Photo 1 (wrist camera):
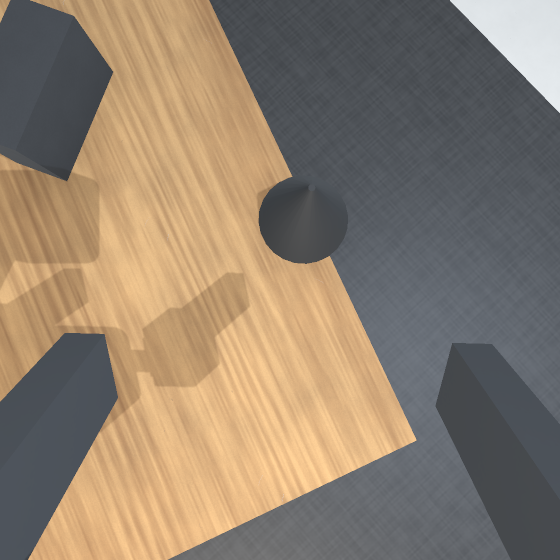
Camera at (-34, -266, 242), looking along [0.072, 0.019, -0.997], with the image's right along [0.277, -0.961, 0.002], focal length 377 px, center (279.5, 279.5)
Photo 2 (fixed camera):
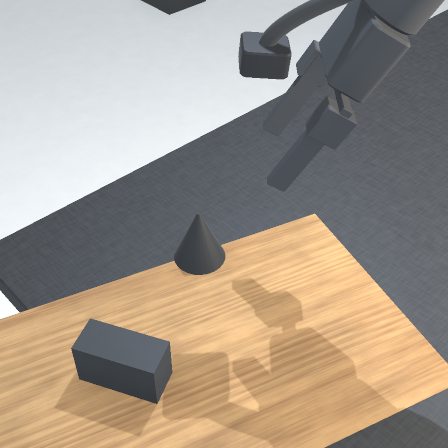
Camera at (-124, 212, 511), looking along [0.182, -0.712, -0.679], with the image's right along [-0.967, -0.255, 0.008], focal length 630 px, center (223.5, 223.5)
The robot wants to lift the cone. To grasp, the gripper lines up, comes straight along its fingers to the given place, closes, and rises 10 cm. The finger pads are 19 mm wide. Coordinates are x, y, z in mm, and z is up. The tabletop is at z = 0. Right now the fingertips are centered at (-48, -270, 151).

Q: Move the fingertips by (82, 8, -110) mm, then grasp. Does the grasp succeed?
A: Yes.

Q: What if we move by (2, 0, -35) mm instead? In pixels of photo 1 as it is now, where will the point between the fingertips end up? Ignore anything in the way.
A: (280, 344)

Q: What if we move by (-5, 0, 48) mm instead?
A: (262, 484)

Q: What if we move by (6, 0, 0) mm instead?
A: (285, 342)

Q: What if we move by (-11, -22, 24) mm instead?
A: (384, 491)
